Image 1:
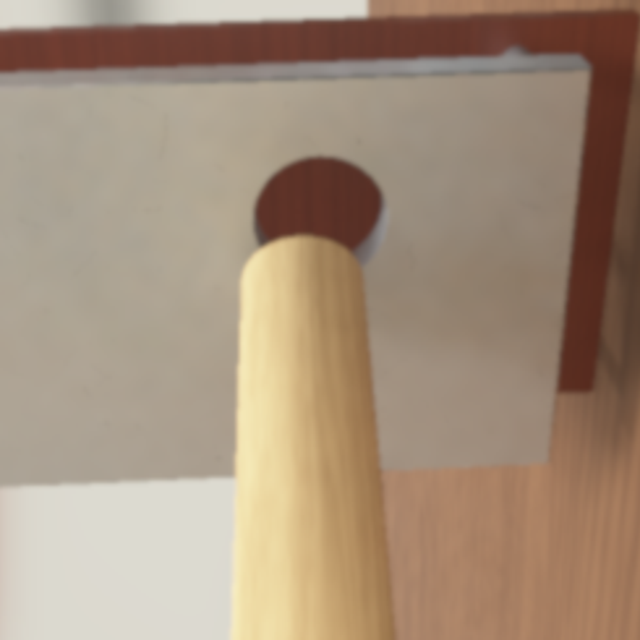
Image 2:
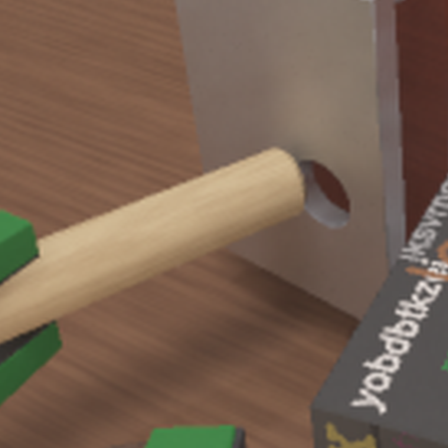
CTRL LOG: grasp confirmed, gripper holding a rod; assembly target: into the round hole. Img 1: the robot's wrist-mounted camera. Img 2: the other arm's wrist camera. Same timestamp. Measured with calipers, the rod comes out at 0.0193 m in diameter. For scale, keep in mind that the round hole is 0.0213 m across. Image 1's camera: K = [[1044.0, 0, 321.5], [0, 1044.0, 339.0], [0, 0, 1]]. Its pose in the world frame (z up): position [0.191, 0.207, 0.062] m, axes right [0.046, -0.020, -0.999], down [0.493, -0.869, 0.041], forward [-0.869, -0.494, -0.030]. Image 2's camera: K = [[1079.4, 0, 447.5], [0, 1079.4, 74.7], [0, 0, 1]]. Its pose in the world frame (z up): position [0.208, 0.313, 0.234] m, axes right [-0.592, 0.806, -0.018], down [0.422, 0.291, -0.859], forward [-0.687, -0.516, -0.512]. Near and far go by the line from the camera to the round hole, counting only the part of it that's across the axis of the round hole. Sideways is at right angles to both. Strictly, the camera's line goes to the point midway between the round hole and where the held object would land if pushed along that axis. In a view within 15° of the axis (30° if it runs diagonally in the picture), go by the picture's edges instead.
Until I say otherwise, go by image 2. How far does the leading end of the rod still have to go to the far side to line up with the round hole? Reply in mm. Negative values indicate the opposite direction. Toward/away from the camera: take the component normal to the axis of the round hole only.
-3.6
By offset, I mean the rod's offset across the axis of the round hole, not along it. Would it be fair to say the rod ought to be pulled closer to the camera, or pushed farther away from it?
pulled
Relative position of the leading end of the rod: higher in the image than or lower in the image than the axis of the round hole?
Higher
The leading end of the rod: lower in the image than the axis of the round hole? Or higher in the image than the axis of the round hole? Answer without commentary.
Higher
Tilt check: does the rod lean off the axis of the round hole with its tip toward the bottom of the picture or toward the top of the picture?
Down
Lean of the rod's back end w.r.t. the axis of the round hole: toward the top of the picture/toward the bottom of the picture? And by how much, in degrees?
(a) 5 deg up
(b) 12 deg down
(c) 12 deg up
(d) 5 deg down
c
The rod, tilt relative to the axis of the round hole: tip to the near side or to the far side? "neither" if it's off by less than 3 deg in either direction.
Near side
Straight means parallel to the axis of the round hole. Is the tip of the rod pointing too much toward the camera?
Yes
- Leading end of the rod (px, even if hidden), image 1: [302, 274]
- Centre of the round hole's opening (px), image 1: [320, 220]
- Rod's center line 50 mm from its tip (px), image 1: [310, 542]
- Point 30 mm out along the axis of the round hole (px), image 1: [330, 309]
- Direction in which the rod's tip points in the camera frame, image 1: [-0.03, -0.72, 0.69]
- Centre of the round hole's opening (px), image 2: [321, 193]
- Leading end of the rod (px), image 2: [292, 178]
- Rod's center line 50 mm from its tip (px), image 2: [118, 250]
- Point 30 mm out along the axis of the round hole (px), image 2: [241, 252]
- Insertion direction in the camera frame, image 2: [0.59, -0.42, 0.69]
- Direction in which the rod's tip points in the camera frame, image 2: [0.80, -0.31, 0.52]
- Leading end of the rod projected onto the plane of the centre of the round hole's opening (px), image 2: [298, 174]
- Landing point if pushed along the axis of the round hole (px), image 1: [302, 268]
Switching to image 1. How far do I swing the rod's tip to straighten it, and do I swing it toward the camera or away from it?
16°, away from the camera
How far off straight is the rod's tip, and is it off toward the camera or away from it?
16°, toward the camera
